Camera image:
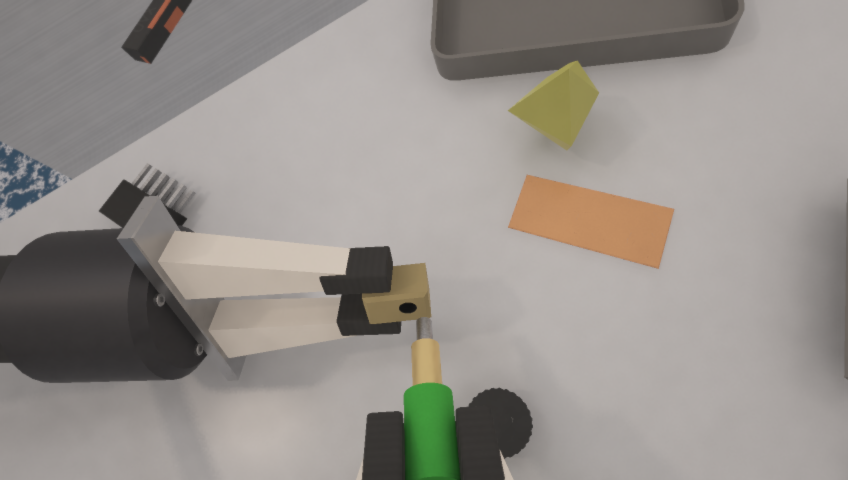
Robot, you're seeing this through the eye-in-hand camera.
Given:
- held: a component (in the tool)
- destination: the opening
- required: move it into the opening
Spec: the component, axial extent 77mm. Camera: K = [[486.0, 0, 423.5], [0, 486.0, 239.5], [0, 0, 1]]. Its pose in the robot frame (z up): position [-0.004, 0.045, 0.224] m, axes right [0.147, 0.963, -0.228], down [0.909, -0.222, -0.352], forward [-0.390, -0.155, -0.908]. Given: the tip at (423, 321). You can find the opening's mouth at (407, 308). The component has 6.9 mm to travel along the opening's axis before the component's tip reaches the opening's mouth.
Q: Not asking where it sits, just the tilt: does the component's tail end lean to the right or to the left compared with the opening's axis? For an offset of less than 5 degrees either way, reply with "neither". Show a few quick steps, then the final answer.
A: Tip at (423, 321)
50 mm back along its center line: (431, 458)
If it were straight, that would be at (431, 458)
The difference has a component of 0.0 px to the right
At about 3.33 px/mm, that's 0.0 / 3.33 = 0.0 mm
Its tail end leans asin(0.0 / 50) = 0° that way
Final answer: neither

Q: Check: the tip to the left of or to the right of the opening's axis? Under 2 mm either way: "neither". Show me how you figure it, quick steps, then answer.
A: Tip at (423, 321), opening at (407, 308)
Gap along the axis ≈ 6.9 mm
Pushed straight in, it lands at (422, 306)
Its miss has a component of 15.1 px to the right
Scale that way ≈ 2.61 px/mm
Offset = 15.1 / 2.61 = 5.8 mm
Final answer: Right

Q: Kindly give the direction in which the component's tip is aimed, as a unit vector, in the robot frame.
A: [-0.92, 0.00, -0.38]

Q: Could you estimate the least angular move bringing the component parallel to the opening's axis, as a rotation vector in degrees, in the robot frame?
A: [0, 0, 0]

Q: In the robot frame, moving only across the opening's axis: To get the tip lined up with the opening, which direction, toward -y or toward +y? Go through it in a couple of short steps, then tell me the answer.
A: Move to the right ≈ -5.8 mm, along [0.10, 0.97, -0.23]
Move away from the viewer ≈ 0.5 mm, along [0.37, -0.25, -0.89]
y: -5.8 × 0.97 + 0.5 × -0.25 = -5.8 mm
Final answer: -y

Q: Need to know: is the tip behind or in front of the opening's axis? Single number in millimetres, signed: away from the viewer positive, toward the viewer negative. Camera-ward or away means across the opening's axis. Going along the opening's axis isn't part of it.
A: -0.5

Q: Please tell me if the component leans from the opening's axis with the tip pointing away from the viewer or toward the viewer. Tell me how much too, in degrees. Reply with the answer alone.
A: 0 degrees
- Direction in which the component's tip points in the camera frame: [-0.05, -0.71, 0.71]
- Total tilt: 0 degrees
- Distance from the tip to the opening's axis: 5.8 mm
